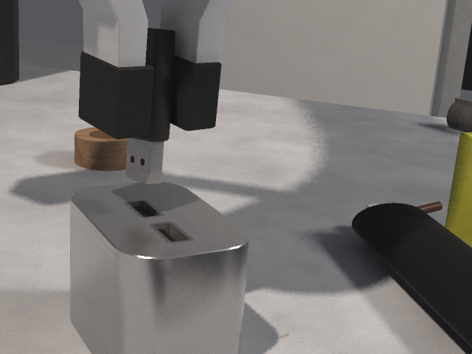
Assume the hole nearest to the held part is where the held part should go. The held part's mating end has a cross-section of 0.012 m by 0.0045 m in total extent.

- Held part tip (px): (143, 180)
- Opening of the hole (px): (143, 208)
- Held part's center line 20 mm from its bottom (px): (147, 109)
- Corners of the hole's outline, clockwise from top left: (127, 202), (144, 200), (161, 215), (143, 217)
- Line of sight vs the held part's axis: 81.2°
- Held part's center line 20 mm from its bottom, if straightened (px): (145, 110)
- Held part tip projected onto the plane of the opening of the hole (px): (142, 209)
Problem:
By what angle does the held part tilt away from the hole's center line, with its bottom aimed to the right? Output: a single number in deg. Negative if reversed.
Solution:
-1.5
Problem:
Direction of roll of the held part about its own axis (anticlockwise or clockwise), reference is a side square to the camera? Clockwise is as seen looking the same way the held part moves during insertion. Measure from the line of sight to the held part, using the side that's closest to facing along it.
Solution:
Anticlockwise
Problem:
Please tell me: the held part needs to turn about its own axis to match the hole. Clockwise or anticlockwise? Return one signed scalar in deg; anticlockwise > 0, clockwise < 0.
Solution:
-10.1
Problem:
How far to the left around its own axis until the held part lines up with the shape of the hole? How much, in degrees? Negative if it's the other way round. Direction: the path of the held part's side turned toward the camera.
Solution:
10.1
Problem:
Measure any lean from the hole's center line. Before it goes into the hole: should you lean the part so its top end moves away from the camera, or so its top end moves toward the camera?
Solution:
toward
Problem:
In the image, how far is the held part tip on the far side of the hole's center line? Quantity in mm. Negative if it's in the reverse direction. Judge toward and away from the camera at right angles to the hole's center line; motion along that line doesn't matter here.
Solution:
-1
